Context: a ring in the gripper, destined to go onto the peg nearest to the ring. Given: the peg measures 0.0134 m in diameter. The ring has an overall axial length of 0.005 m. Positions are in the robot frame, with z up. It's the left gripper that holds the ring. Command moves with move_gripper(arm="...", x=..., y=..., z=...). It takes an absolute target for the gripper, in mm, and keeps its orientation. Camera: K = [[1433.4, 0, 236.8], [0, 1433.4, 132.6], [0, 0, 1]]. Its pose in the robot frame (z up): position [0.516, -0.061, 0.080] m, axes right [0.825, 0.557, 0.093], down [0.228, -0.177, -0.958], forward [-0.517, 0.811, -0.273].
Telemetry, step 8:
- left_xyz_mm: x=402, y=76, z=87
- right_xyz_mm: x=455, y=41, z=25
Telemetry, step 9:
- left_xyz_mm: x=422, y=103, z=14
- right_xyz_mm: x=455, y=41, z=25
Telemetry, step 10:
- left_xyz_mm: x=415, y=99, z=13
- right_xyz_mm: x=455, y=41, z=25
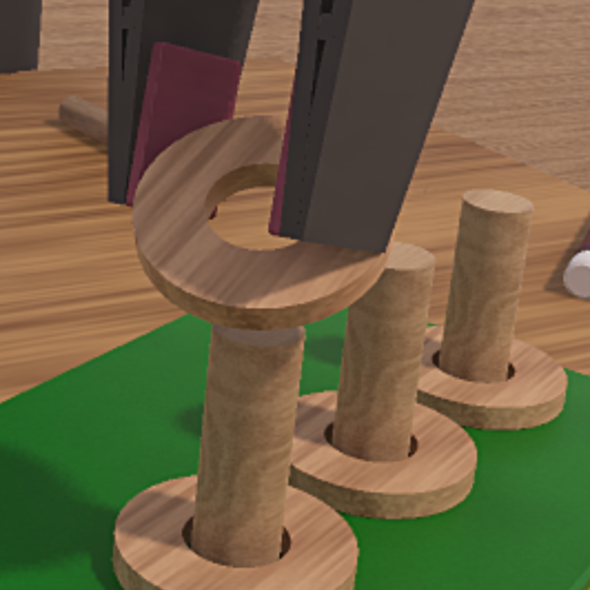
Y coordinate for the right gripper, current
41 mm
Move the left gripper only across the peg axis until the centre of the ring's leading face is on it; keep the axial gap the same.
move_gripper(arm="left", x=416, y=99, z=13)
